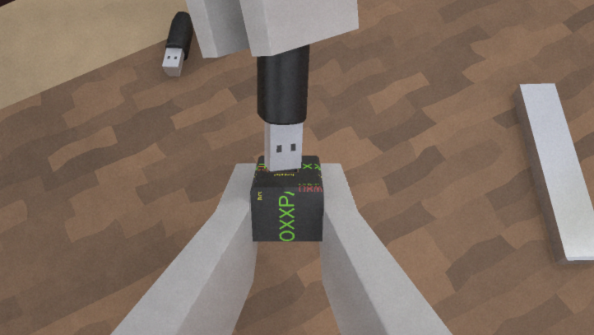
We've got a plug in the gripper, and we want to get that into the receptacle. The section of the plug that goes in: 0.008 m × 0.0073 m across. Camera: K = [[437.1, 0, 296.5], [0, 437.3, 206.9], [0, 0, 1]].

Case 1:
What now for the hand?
Tilt the plug's back end 2.5 degrees to the far side, pivoting on its tip. Roll it 21.6 degrees clockwise, as seen from its back end. Shift the plug 0.7 mm right and 19.3 mm to the far side. Then push it straight in.

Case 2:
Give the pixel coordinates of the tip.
[280, 165]

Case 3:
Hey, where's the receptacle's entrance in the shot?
[283, 167]

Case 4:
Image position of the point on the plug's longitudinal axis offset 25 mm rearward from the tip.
[282, 60]

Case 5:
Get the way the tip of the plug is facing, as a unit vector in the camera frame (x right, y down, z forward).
[-0.04, 0.89, 0.46]

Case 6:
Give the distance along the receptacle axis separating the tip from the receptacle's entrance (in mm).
7.7 mm
